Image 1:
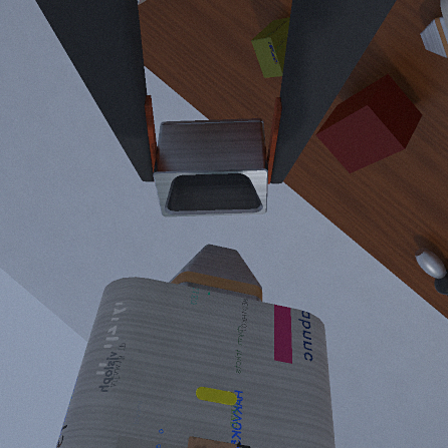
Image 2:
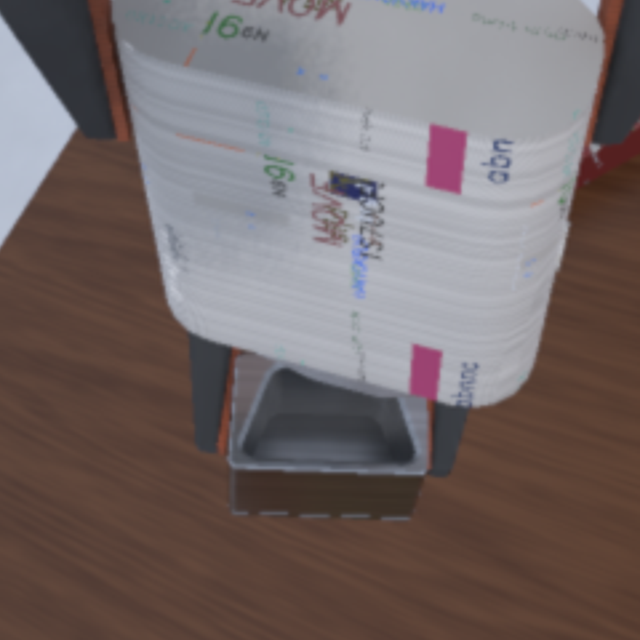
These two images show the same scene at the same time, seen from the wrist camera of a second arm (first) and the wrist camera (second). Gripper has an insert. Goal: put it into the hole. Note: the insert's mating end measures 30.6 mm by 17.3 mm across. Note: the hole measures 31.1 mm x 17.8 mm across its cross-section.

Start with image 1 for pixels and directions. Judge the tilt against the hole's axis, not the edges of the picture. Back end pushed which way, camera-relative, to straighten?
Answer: Away from the camera.
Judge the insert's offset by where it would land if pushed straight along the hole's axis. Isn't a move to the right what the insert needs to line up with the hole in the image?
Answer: No
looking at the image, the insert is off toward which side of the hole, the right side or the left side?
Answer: the right side
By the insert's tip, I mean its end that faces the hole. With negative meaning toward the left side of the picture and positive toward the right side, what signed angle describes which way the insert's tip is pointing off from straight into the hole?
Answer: +5°
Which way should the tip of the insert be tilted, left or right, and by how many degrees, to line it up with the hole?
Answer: Left, 5 degrees
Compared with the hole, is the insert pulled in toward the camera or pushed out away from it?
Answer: Pushed out
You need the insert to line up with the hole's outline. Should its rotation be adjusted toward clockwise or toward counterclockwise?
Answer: It should be adjusted toward counterclockwise.
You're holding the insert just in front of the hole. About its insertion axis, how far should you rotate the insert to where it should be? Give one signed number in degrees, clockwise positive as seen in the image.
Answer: -16°
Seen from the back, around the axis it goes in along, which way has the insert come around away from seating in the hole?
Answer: Clockwise
